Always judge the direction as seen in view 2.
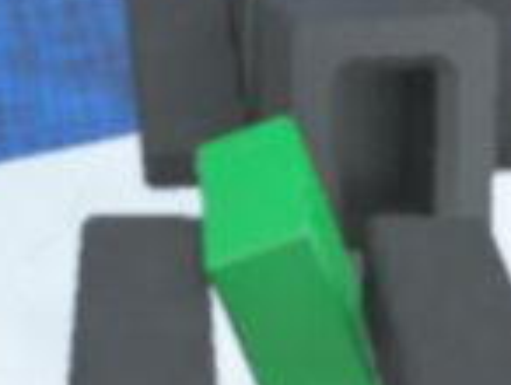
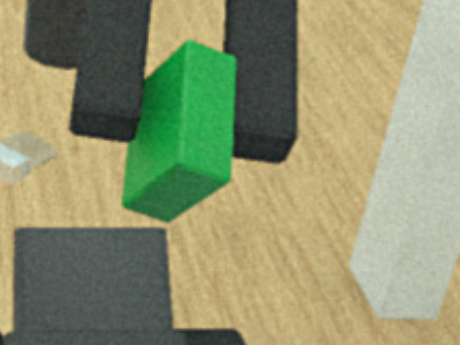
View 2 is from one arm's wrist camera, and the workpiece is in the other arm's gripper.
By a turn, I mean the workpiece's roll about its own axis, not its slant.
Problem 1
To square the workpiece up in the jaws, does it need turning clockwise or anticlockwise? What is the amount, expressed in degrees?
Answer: anticlockwise, 22 degrees

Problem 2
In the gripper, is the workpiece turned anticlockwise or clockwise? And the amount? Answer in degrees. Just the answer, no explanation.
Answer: clockwise, 22 degrees
